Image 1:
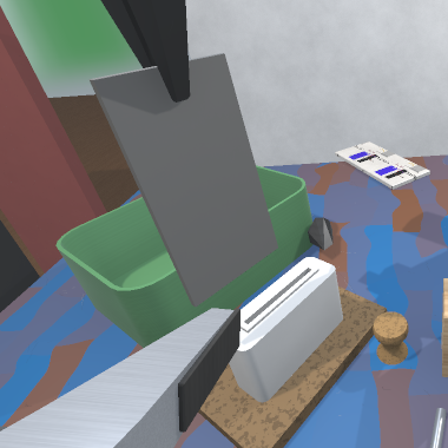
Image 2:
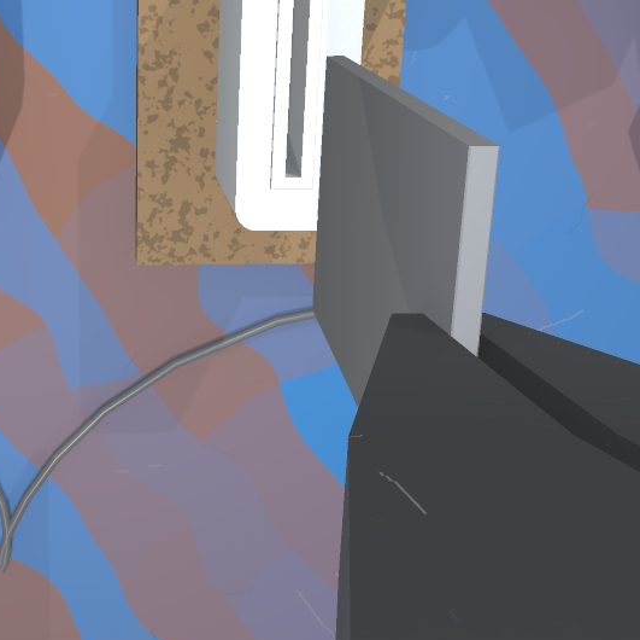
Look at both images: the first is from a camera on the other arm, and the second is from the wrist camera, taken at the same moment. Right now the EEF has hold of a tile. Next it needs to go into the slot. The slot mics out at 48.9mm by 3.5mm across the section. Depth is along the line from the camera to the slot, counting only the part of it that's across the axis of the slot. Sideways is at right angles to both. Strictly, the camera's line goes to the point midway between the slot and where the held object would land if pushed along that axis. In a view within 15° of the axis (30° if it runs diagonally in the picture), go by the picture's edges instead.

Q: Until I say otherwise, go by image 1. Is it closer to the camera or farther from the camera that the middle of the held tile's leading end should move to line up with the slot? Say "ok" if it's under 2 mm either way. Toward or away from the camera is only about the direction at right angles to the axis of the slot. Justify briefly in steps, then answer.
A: Tip at [239, 273], slot at [280, 293]
Gap along the axis ≈ 30.7 mm
Pushed straight in, it lands at [254, 318]
Its miss has a component of 13.9 px closer to the camera
Scale that way ≈ 1.26 px/mm
Offset = 13.9 / 1.26 = 11.0 mm
=> farther

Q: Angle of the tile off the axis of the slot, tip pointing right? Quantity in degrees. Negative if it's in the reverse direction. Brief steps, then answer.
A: Tip at [239, 273]
50 mm back along its center line: [206, 181]
If it were straight, that would be at [208, 182]
The difference has a component of 1.8 px left
At about 2.59 px/mm, that's 1.8 / 2.59 = 0.7 mm
Its rear end leans asin(0.7 / 50) = 1° that way, so its tip points right
=> 1

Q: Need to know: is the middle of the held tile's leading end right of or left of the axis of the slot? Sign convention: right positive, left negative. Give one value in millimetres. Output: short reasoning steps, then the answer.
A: Tip at [239, 273], slot at [280, 293]
Gap along the axis ≈ 30.7 mm
Pushed straight in, it lands at [254, 318]
Its miss has a component of 32.5 px left
Scale that way ≈ 1.95 px/mm
Offset = 32.5 / 1.95 = 16.7 mm
=> -16.7

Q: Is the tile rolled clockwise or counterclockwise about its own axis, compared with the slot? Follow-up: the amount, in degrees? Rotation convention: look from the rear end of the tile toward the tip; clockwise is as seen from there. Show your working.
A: Across its tip, its midline runs from [193, 306] to [276, 247]
Matched to the slot, that would run from [193, 306] to [276, 247]
So it's rolled about 0°
=> 0°

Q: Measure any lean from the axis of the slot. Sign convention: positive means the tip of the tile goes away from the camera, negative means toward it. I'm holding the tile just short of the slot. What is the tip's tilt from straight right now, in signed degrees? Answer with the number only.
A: -2

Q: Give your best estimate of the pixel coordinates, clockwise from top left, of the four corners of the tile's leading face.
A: [191, 305], [274, 246], [278, 247], [195, 307]

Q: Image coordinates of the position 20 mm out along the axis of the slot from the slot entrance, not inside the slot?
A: [273, 266]

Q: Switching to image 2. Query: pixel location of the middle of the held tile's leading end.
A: [327, 186]

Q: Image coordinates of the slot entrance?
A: [298, 61]

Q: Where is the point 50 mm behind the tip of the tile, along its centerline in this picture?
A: [379, 255]

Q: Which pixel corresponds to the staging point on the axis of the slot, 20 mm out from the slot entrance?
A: [316, 73]

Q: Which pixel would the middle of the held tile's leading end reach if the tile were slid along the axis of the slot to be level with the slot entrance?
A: [299, 156]

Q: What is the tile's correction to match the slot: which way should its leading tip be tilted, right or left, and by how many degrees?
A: Left, 2 degrees

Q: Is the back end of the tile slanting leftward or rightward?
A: It slants leftward.
